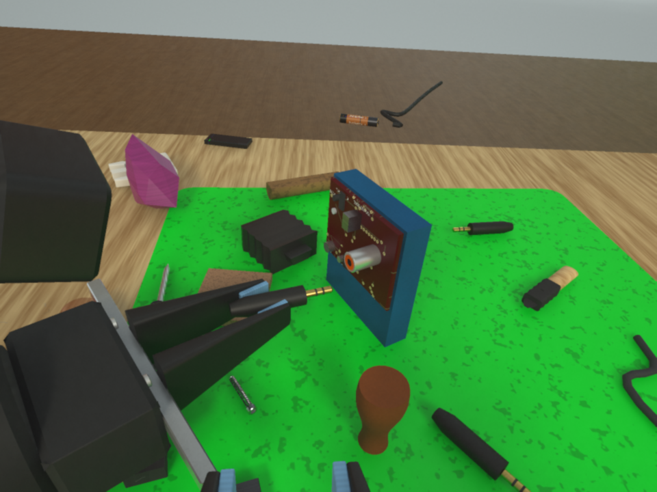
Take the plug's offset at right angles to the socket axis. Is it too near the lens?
No
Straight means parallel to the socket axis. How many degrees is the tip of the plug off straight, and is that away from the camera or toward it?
6.3°, toward the camera
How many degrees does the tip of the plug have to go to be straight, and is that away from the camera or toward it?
6.3°, away from the camera
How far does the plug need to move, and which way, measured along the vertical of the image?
9.4 mm toward the top
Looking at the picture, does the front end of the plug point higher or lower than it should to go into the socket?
lower
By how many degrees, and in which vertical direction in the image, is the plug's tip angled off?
6.6° down
